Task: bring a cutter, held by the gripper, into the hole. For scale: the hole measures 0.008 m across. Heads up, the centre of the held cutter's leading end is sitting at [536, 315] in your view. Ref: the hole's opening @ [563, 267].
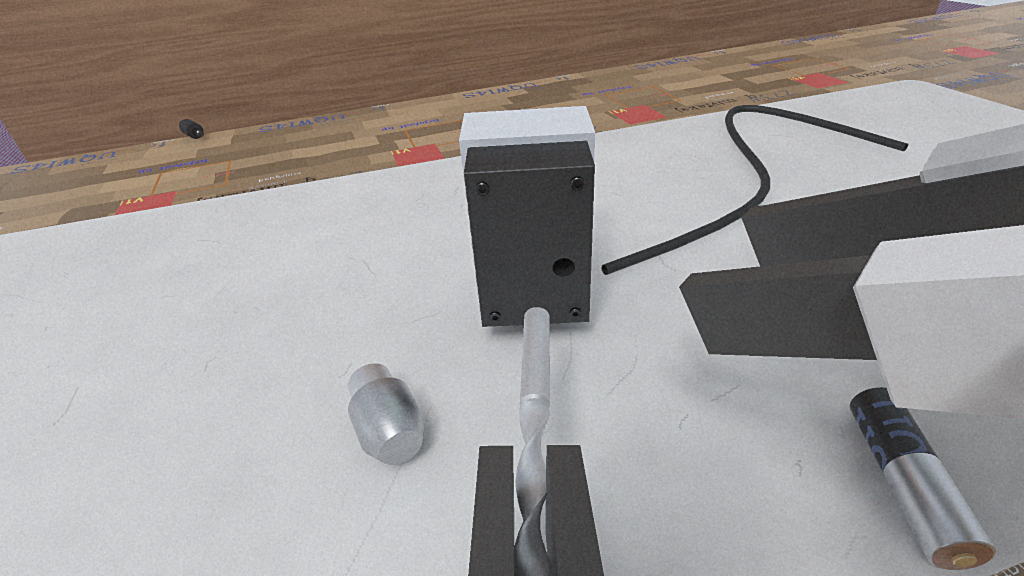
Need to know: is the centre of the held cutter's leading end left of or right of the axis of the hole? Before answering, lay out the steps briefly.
Leading end at [536, 315], hole at [563, 267]
Gap along the axis ≈ 32.5 mm
Pushed straight in, it lands at [532, 256]
Its miss has a component of 29.3 px left
Scale that way ≈ 2.85 px/mm
Offset = 29.3 / 2.85 = 10.3 mm
Answer: Left
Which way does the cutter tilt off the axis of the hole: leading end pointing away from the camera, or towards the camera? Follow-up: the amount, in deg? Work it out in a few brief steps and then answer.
Leading end at [536, 315]
50 mm back along its center line: [533, 455]
If it were straight, that would be at [546, 456]
The difference has a component of 1.7 px towards the camera
At about 2.74 px/mm, that's 1.7 / 2.74 = 0.6 mm
Its rear end leans asin(0.6 / 50) = 1° that way, so its leading end points away from the camera
Answer: Away, 1°
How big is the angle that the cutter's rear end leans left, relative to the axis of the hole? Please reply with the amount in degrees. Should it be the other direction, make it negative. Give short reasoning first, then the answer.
Leading end at [536, 315]
50 mm back along its center line: [533, 455]
If it were straight, that would be at [546, 456]
The difference has a component of 12.7 px left
At about 4.41 px/mm, that's 12.7 / 4.41 = 2.9 mm
Its rear end leans asin(2.9 / 50) = 3° that way, so its leading end points right
Answer: 3
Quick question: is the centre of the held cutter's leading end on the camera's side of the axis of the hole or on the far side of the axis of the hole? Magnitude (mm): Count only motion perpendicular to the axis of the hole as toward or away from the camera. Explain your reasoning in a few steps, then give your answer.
Leading end at [536, 315], hole at [563, 267]
Gap along the axis ≈ 32.5 mm
Pushed straight in, it lands at [532, 256]
Its miss has a component of 14.5 px towards the camera
Scale that way ≈ 2.36 px/mm
Offset = 14.5 / 2.36 = 6.1 mm
Answer: Camera's side, 6.1 mm
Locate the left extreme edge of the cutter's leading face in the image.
[527, 316]
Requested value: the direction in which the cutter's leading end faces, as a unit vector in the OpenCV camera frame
[0.05, -0.59, 0.80]
